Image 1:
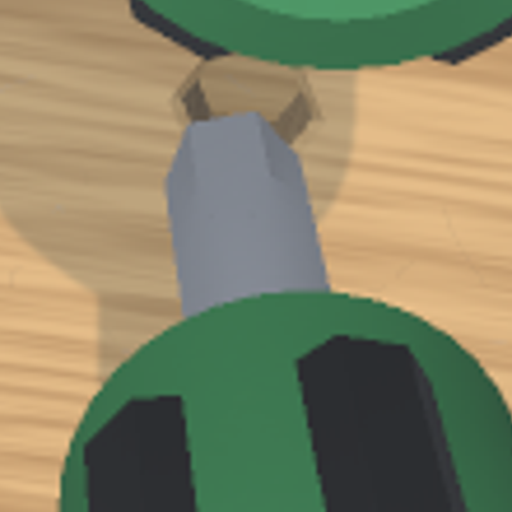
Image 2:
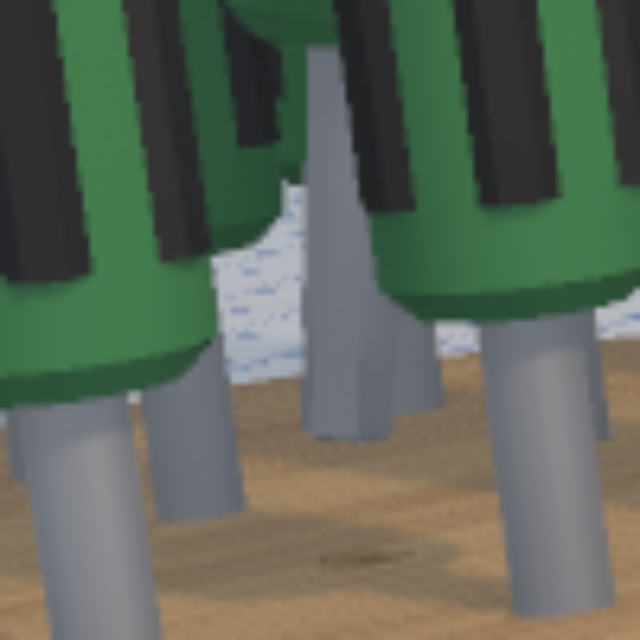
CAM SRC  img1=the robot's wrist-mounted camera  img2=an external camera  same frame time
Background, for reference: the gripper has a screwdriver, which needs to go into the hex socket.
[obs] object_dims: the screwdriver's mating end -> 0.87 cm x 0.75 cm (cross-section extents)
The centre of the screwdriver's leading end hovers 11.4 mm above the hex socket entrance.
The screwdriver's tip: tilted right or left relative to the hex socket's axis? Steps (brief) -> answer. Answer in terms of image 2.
Tip at (347, 435)
20 mm back along its center line: (353, 219)
If it were straight, that would be at (317, 220)
The difference has a component of 35.1 px right
At about 11.23 px/mm, that's 35.1 / 11.23 = 3.1 mm
Its tail end leans asin(3.1 / 20) = 9° that way, so its tip points left
Answer: Left
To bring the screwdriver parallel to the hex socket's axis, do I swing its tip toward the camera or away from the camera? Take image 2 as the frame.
Toward
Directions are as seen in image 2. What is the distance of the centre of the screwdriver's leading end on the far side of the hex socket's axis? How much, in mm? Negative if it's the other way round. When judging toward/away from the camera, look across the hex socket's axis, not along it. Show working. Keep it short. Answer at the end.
Image 2: tip at (347, 435), hex socket at (370, 555)
Image 1: tip at (231, 166), hex socket at (247, 111)
Let g be the gap along the axis, d the offset away from image 2's camera, and s the offset to the right in image 2
s ≈ -0.6 mm
In image 2 it looks 11.2 mm out along the axis: 0.98 g + 0.18 d = 11.2
In image 1 it looks 3.6 mm out along the axis: 0.31 g - 0.85 d + 0.43 s = 3.6
Solving: g = 11.5 mm, d = -0.3 mm
Answer: -0.3
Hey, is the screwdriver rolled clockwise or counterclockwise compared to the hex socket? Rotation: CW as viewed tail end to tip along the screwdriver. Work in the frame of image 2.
Counterclockwise
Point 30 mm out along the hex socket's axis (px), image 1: (232, 274)
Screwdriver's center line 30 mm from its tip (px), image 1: (276, 405)
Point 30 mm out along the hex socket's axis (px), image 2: (326, 234)
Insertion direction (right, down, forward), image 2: [0.09, 0.98, 0.19]
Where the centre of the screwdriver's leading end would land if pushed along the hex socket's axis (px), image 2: (363, 557)
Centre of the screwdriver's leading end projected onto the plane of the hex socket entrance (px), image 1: (236, 110)
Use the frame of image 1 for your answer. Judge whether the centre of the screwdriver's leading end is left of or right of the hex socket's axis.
Left
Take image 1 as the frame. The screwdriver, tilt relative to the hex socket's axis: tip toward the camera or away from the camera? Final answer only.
Toward
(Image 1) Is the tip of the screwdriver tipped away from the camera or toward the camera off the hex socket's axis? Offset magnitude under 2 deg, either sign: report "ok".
Toward
